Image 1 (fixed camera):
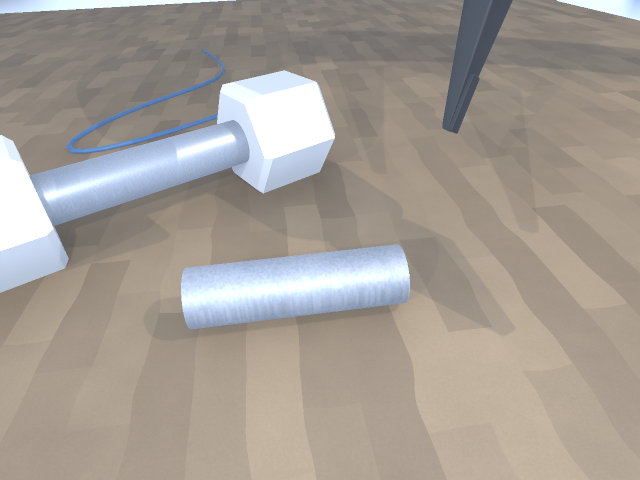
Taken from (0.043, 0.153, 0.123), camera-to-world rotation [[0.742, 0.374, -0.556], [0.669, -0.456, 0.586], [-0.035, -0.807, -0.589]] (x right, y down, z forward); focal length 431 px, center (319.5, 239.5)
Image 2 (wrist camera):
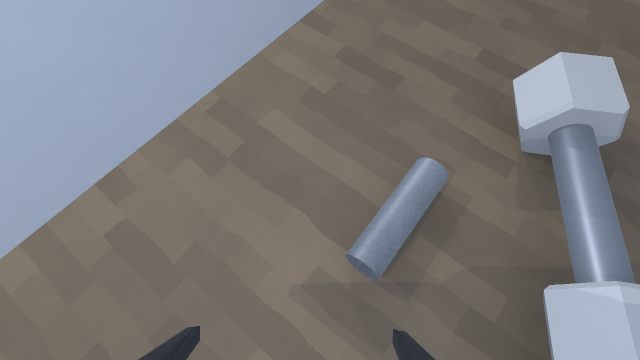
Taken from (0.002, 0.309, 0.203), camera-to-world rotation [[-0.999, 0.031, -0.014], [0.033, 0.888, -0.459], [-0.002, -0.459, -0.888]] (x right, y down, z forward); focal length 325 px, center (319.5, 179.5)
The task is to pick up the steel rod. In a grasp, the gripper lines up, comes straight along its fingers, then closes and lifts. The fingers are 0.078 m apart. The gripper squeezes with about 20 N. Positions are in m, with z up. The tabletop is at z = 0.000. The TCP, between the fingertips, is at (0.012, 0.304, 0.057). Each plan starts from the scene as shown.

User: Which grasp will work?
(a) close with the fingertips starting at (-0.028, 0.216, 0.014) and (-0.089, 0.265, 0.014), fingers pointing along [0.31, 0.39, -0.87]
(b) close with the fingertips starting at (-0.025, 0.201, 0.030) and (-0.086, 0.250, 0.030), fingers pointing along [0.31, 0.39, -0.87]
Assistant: (a)

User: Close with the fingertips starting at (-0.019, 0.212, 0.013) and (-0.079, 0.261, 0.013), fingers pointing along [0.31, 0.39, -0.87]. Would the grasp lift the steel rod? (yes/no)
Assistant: yes

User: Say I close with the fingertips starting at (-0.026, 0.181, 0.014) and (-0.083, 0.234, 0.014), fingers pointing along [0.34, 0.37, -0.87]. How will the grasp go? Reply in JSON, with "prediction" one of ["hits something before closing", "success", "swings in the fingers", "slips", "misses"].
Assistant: {"prediction": "success"}

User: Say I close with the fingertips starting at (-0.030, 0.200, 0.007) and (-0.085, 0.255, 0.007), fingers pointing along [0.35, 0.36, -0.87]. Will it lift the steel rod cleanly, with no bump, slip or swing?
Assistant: Yes.

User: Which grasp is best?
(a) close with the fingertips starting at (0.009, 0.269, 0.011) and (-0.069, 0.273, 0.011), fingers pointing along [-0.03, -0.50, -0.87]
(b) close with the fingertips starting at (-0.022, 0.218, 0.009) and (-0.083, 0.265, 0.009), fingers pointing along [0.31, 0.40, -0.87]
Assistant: (b)

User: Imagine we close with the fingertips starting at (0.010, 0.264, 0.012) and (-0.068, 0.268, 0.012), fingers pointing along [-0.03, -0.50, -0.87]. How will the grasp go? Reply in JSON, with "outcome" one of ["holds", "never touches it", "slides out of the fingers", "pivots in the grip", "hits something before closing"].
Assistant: {"outcome": "slides out of the fingers"}

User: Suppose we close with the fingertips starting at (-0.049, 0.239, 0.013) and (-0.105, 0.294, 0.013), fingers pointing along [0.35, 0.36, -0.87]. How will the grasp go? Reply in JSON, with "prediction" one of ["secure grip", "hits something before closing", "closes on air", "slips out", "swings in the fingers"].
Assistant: {"prediction": "hits something before closing"}

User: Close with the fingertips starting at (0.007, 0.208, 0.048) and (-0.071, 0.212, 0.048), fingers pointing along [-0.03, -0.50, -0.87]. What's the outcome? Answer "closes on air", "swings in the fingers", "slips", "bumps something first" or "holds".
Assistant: closes on air

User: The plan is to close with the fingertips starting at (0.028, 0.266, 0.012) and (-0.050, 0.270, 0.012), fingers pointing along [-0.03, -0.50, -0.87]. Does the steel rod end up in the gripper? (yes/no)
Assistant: no

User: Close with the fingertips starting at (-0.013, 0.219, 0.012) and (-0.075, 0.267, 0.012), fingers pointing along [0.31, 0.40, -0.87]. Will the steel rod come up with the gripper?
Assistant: Yes.

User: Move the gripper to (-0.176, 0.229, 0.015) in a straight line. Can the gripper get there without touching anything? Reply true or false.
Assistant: false
